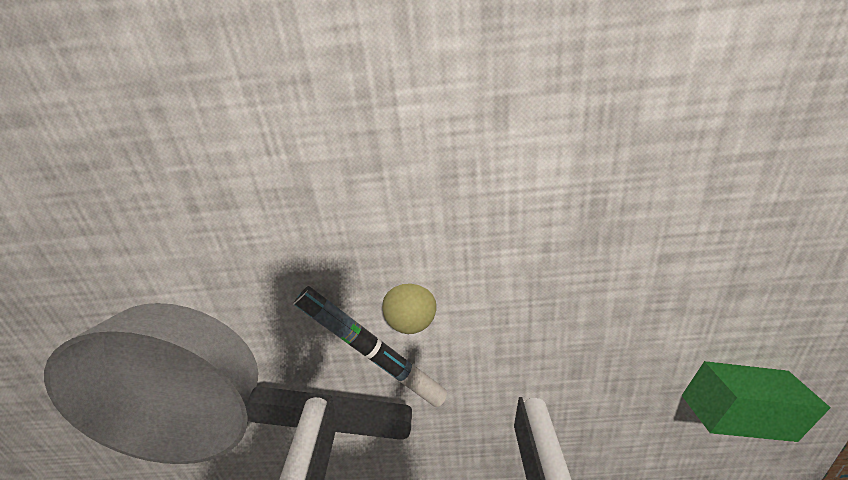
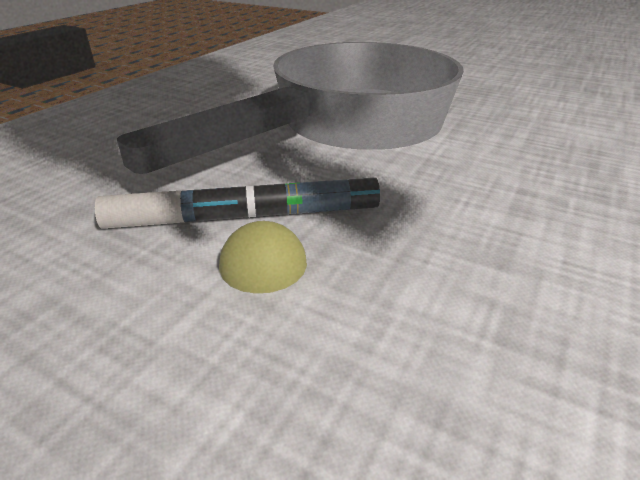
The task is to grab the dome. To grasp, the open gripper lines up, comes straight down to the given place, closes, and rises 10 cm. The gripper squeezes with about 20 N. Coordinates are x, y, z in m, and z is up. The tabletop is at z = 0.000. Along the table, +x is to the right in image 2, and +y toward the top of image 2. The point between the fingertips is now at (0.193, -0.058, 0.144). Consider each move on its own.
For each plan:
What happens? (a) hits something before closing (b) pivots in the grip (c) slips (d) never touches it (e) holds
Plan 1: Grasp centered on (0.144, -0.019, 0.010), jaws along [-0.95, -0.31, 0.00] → c
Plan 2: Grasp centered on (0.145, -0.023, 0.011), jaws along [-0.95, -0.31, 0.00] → c
